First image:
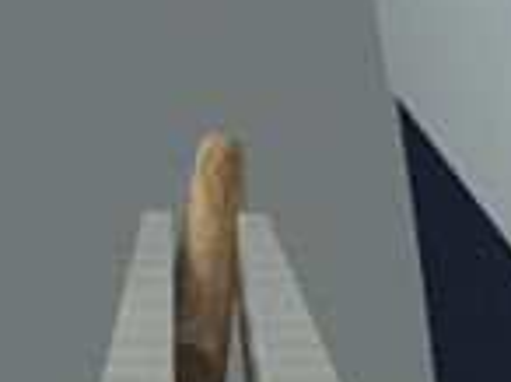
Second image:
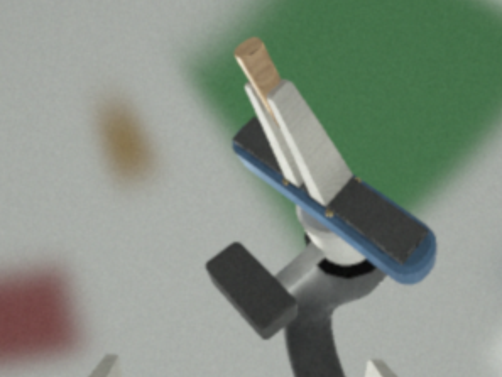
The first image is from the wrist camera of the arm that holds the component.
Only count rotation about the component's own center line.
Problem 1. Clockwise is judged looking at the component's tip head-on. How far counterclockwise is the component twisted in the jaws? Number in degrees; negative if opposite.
-15

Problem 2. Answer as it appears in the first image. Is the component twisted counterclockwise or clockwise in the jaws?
Counterclockwise

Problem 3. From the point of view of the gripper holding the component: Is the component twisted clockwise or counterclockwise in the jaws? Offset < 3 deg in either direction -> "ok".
Counterclockwise
